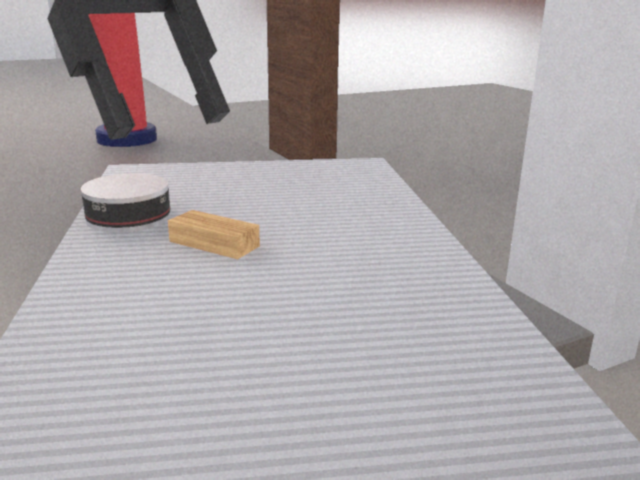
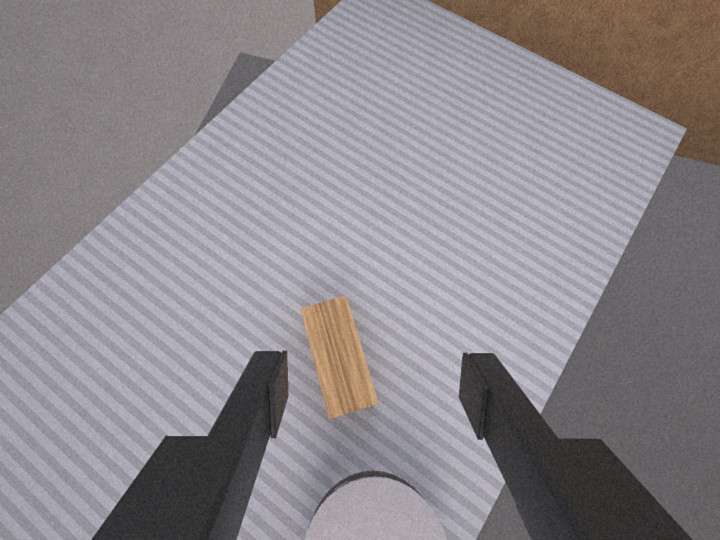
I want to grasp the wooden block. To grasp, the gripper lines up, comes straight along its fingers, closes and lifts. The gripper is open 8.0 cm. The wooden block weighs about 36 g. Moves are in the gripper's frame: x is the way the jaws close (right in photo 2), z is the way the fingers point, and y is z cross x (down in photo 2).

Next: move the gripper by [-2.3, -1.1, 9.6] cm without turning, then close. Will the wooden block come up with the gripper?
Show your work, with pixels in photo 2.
Open fingertips: [277, 288] and [392, 290]
Their height above the table: 3.9 cm
Way in: clear.
Between the pads: nothing. They close 1.3 cm short of it.
Answer: No.
